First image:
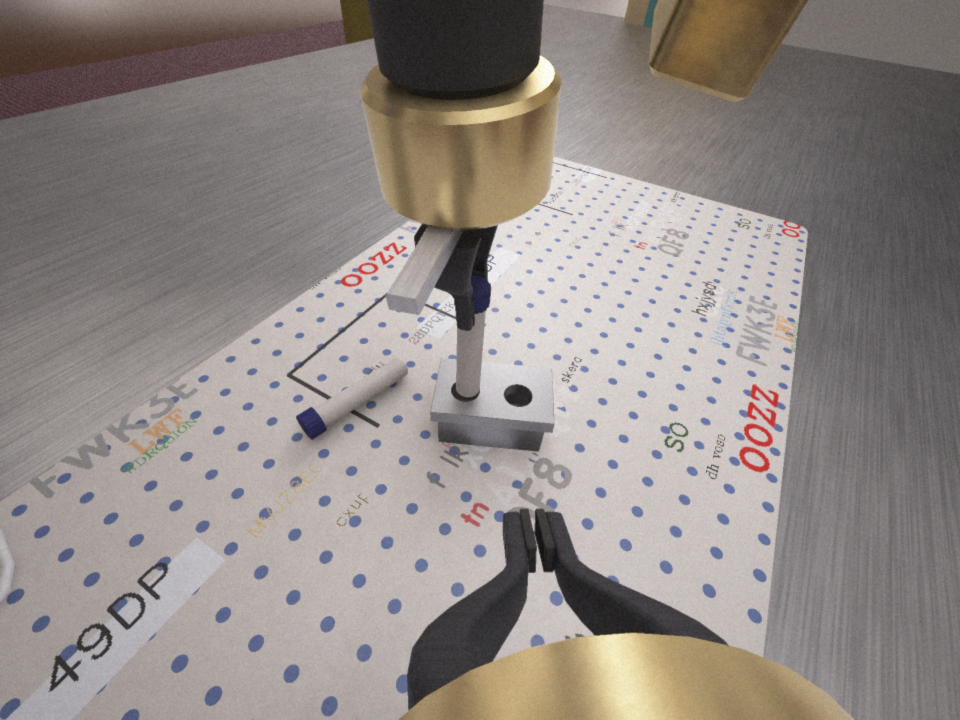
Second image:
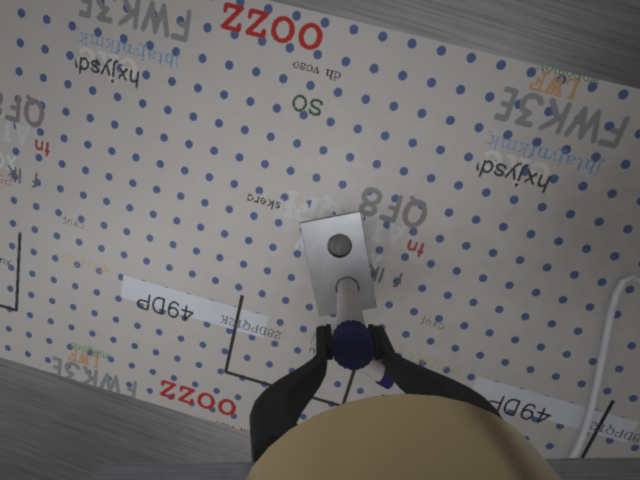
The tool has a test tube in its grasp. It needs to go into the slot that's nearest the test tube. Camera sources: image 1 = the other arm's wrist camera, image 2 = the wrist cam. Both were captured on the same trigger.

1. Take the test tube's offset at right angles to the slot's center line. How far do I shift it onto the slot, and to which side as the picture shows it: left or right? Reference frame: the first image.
1 mm to the left
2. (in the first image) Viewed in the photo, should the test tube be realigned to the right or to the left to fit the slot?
Left
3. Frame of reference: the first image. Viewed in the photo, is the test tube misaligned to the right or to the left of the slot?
Right
